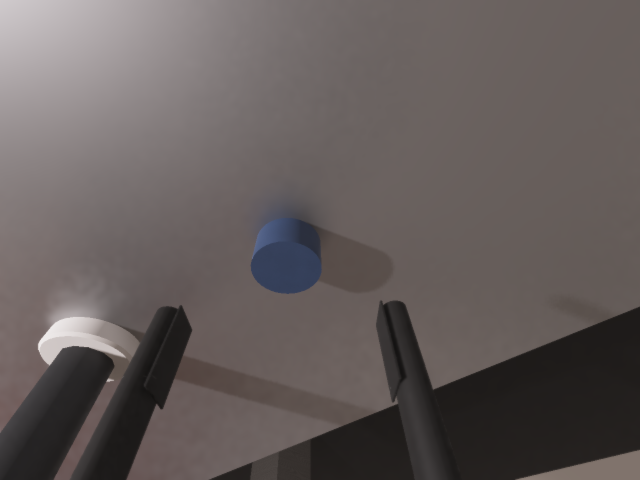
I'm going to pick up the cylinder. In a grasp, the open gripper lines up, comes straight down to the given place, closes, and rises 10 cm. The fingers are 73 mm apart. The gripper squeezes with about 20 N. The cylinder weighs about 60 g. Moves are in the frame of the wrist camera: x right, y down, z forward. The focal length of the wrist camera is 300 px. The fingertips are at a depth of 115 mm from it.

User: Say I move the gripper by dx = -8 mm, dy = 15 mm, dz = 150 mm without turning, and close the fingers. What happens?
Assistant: The fingers miss it, and close on air.

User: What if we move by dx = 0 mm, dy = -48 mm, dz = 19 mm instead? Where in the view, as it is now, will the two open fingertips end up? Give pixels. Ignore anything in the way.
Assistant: (205, 198) and (369, 195)

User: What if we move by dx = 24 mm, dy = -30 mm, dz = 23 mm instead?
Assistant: (261, 239) and (419, 235)

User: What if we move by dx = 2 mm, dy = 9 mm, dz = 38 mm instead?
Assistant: (224, 316) and (367, 312)

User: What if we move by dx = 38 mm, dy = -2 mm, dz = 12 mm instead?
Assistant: (290, 305) and (462, 300)
